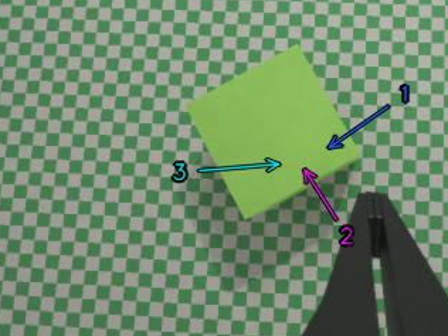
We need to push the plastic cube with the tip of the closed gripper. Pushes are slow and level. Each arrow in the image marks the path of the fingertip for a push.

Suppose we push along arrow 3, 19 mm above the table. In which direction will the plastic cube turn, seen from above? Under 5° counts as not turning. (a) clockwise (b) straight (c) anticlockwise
c

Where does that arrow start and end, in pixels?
From [198, 170] to [278, 164]
